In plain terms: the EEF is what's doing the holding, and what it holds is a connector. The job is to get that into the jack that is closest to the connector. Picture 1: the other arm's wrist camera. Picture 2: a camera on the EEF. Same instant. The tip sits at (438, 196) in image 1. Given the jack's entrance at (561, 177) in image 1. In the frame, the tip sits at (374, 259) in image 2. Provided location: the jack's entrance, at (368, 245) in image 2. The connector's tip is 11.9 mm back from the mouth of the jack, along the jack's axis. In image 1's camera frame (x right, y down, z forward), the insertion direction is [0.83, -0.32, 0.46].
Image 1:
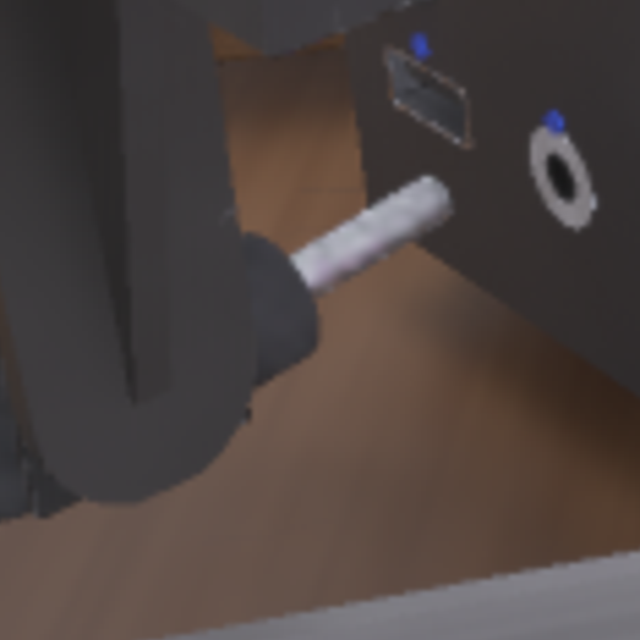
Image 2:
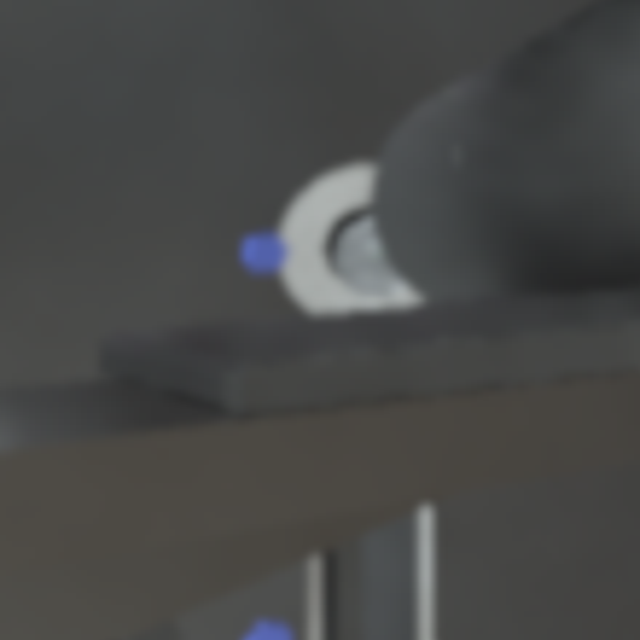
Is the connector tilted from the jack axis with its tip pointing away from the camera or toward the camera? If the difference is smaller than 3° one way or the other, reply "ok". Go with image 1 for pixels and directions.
away
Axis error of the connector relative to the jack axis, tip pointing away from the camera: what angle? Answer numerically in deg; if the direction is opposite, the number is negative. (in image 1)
+8
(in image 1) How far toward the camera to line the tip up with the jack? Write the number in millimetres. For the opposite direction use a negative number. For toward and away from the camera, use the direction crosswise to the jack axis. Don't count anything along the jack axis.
-1.5
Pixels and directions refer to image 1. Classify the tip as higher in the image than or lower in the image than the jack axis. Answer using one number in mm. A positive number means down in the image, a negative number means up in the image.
-2.4
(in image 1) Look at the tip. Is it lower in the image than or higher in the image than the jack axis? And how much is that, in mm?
2.4 mm higher
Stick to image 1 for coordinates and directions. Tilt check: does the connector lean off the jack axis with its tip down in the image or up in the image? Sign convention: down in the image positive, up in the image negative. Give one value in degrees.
-7
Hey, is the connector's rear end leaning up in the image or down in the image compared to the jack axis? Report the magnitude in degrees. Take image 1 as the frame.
7° down
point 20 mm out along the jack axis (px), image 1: (358, 261)
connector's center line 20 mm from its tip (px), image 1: (254, 307)
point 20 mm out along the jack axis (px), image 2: (487, 263)
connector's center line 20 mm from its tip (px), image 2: (520, 193)
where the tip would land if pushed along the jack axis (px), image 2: (311, 248)
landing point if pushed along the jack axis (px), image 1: (558, 147)
